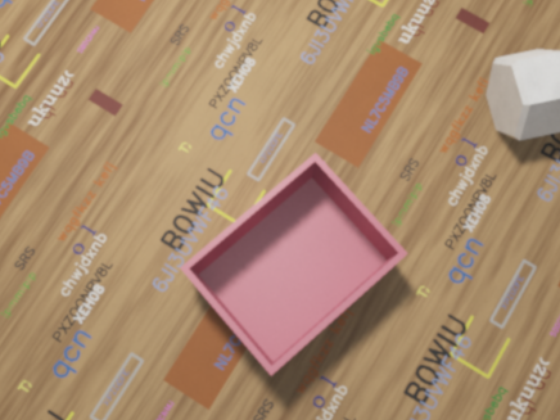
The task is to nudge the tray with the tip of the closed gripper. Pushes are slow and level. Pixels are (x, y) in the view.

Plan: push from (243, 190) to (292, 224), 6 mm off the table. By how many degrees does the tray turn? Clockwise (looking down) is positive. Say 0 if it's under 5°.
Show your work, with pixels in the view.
In the view, it goes mostly right.
The center of mass is at (293, 265).
The push's line passes above the center of mass.
Pushing right, above the center of mass, turns it clockwise.
Answer: 26
